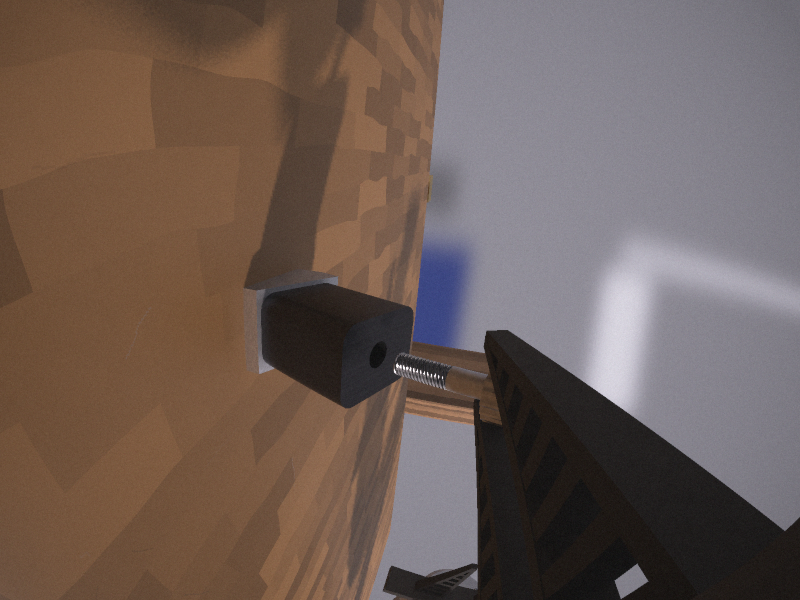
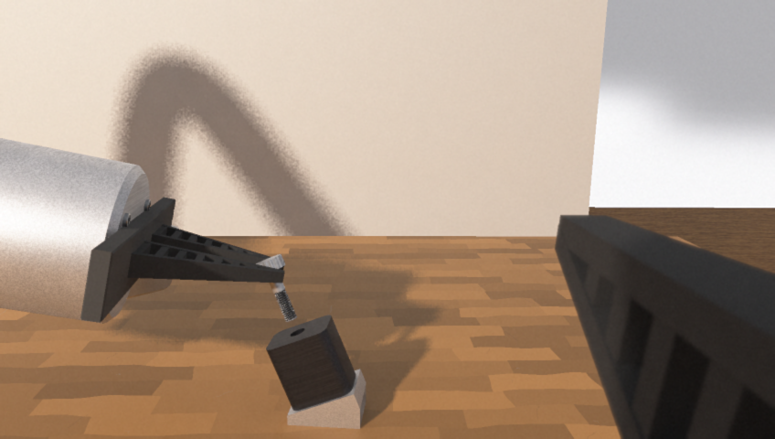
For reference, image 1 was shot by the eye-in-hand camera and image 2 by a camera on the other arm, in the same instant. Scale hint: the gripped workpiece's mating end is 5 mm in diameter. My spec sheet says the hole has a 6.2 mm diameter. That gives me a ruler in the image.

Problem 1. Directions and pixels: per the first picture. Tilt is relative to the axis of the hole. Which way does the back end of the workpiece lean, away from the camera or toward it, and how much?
Toward the camera, 4 degrees.
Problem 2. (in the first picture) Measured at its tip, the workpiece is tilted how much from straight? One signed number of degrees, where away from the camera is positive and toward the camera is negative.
+4°
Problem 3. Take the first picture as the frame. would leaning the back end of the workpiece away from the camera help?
yes
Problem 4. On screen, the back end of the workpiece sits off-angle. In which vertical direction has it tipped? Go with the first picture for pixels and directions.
Up
